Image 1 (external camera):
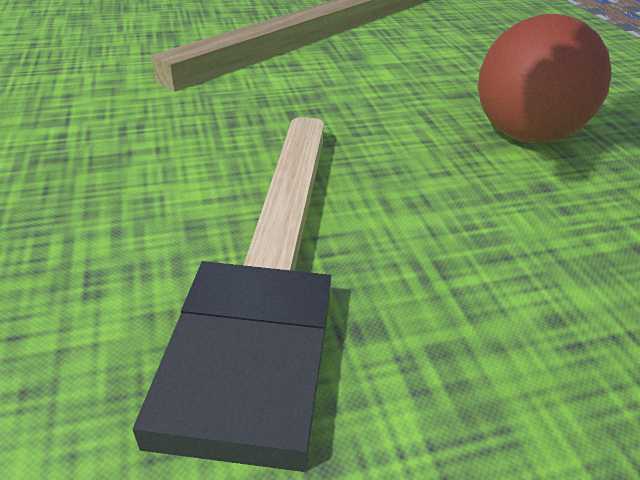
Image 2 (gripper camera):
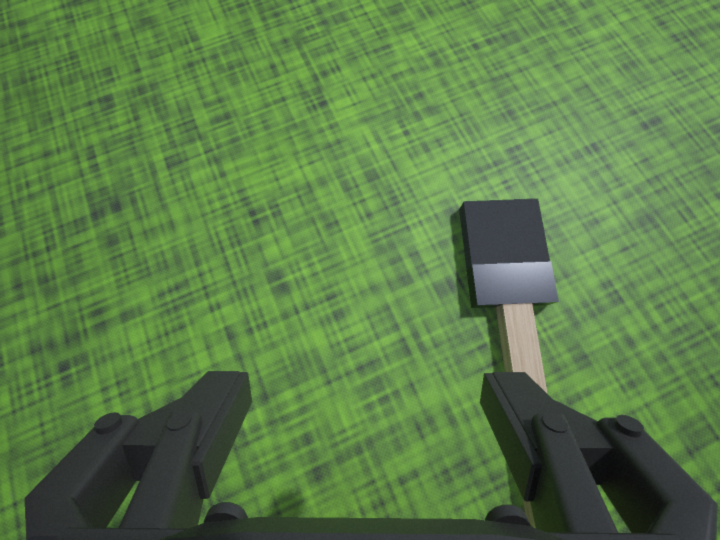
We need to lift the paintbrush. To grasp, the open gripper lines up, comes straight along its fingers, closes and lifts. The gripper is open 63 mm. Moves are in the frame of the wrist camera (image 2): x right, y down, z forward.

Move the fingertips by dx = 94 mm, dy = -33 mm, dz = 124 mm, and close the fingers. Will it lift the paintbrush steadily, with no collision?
Yes.

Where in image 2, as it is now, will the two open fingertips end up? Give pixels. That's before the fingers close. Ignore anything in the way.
(459, 268) and (558, 268)

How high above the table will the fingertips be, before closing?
11 mm
